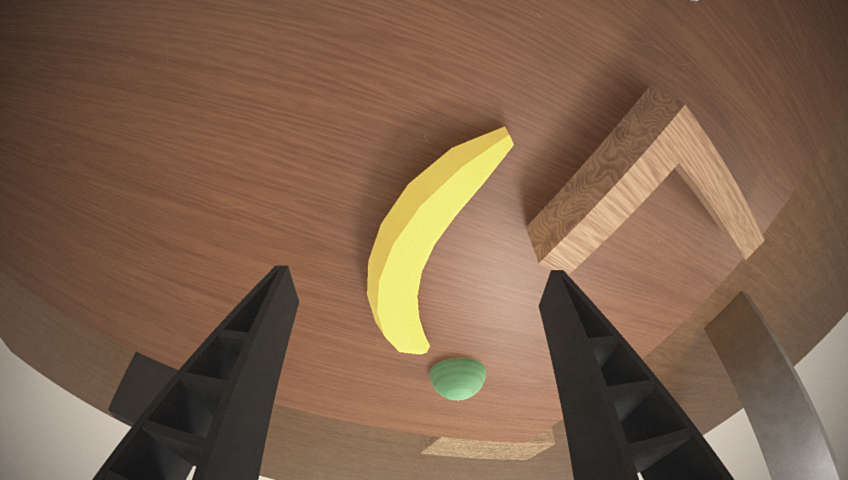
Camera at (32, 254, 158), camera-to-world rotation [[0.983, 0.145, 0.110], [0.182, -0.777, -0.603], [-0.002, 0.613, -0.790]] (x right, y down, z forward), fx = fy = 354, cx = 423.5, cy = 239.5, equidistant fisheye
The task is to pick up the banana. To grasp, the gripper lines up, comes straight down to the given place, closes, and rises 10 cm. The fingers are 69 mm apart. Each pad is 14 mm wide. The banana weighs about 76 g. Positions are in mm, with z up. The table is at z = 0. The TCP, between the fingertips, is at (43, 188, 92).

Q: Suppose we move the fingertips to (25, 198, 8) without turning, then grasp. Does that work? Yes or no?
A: No

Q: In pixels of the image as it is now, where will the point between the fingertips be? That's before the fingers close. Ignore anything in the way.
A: (386, 128)

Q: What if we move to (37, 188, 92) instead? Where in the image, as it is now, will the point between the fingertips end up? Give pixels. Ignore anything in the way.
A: (397, 286)
